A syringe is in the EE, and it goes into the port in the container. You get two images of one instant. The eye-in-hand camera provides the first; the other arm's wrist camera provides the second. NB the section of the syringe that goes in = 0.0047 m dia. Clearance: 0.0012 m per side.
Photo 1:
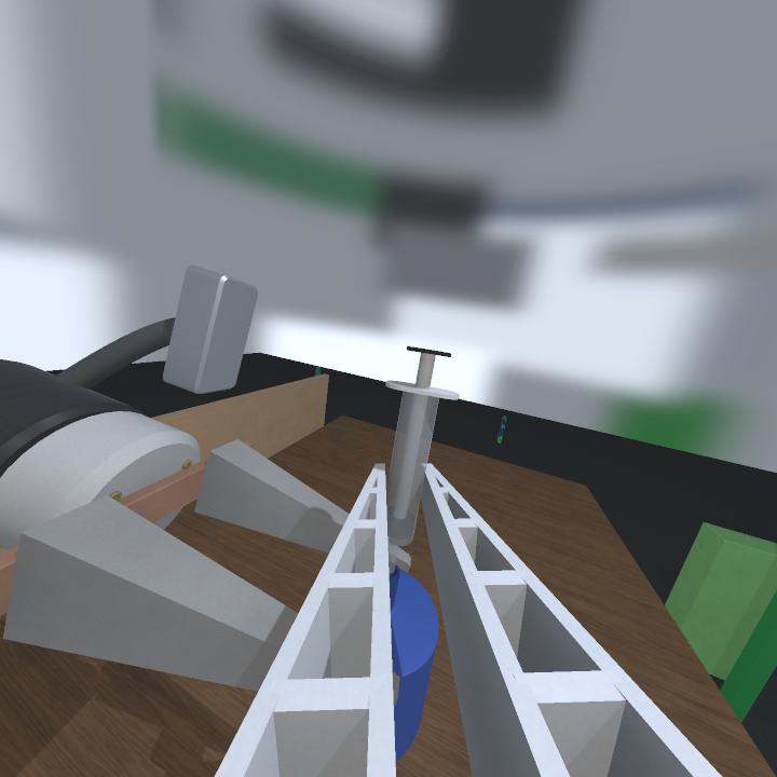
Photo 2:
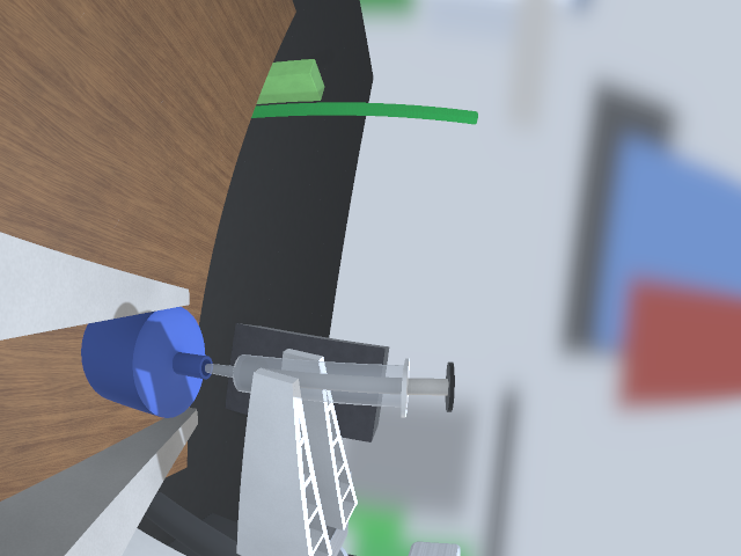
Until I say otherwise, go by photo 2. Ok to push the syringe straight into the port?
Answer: Yes. It's lined up and straight, so guide it straight in.
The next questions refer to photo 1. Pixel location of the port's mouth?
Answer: (388, 570)
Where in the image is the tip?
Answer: (389, 569)
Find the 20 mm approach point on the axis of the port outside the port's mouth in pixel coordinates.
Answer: (396, 526)
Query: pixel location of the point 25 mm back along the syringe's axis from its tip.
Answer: (399, 515)
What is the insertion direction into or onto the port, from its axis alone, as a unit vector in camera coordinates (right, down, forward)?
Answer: [-0.16, 0.98, 0.10]
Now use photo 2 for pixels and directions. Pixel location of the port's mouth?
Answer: (206, 367)
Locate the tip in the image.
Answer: (207, 368)
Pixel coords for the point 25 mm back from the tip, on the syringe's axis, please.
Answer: (261, 375)
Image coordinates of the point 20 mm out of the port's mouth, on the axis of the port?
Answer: (248, 373)
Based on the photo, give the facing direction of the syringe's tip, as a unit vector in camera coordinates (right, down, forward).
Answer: [-0.99, -0.01, 0.15]
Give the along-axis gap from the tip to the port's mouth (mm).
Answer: 0
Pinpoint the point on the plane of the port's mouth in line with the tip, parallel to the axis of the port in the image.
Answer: (206, 367)
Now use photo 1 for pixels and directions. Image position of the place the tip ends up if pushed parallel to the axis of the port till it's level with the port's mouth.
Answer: (389, 570)
